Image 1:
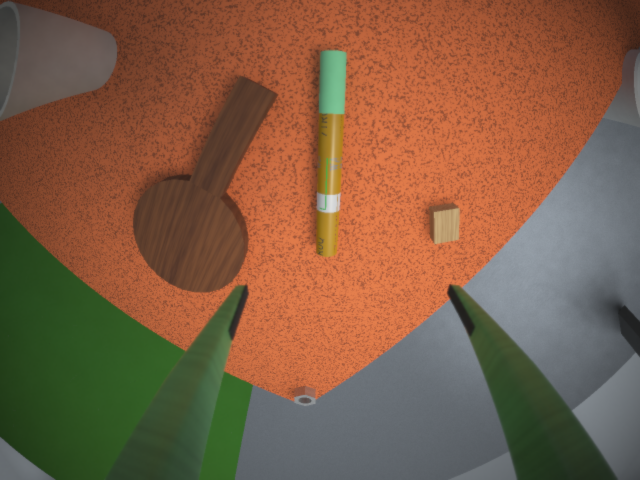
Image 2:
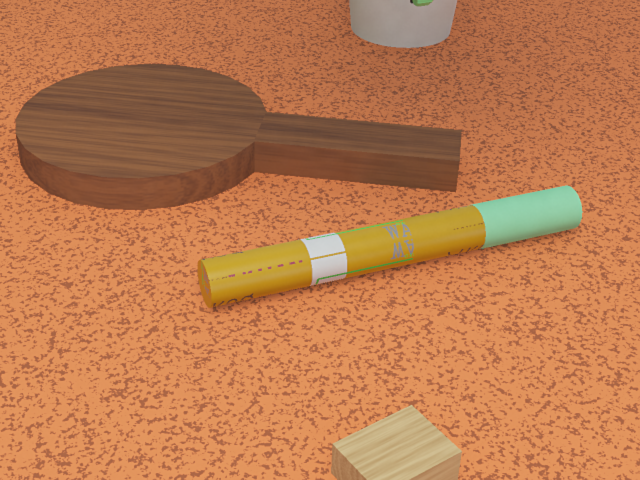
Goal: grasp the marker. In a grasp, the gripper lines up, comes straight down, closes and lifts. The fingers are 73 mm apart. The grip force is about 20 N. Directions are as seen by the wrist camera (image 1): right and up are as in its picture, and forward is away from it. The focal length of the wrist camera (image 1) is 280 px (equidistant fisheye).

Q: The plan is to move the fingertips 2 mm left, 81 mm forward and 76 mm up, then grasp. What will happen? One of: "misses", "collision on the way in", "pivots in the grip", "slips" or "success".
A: success

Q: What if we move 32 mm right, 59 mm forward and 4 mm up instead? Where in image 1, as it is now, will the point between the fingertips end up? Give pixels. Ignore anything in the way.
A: [394, 264]

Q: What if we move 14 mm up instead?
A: [351, 249]
